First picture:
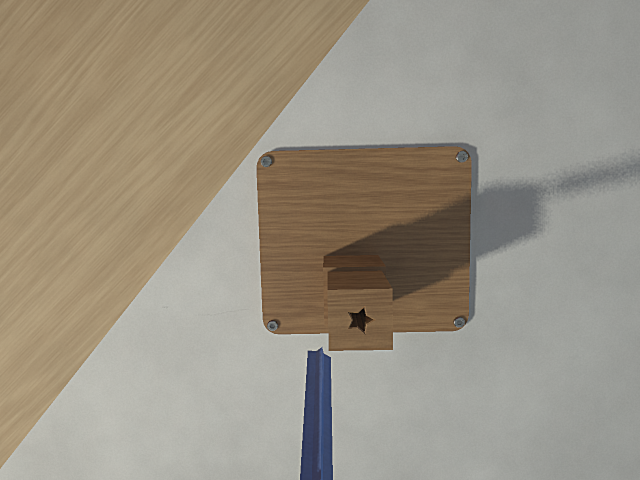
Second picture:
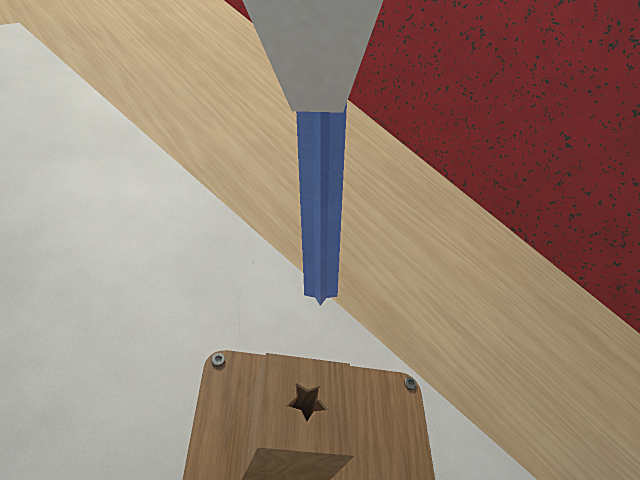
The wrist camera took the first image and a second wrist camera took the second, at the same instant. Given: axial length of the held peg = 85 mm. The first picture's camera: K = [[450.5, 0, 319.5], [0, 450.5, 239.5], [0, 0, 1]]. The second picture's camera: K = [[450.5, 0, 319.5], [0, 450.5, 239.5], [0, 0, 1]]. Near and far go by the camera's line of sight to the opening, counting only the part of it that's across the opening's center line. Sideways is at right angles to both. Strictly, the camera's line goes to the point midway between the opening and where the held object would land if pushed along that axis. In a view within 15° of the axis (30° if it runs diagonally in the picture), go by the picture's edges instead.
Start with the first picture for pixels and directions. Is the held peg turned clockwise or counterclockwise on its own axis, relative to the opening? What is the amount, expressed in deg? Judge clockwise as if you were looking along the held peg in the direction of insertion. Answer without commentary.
3 degrees clockwise
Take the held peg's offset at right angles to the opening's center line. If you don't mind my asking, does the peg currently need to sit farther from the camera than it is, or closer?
closer
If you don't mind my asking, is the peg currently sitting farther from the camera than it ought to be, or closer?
farther
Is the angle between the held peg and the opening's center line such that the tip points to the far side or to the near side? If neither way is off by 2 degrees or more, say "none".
near side
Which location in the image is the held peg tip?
(318, 356)
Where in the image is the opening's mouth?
(360, 320)
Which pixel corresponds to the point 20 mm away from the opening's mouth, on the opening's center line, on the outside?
(364, 337)
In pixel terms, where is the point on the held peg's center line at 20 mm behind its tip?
(316, 399)
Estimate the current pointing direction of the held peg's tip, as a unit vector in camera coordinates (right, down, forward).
[0.01, -0.38, 0.92]
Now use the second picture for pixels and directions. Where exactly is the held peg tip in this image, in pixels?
(321, 291)
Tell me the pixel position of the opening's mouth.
(307, 401)
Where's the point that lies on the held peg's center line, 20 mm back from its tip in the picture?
(321, 235)
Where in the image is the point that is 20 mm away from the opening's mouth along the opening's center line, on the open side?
(328, 367)
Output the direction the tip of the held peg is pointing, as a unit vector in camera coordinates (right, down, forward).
[0.00, 0.68, 0.73]
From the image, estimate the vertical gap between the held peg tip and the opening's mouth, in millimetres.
27
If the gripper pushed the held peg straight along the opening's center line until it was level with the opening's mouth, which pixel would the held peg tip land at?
(296, 345)
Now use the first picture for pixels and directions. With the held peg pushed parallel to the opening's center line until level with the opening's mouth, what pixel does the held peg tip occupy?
(319, 330)
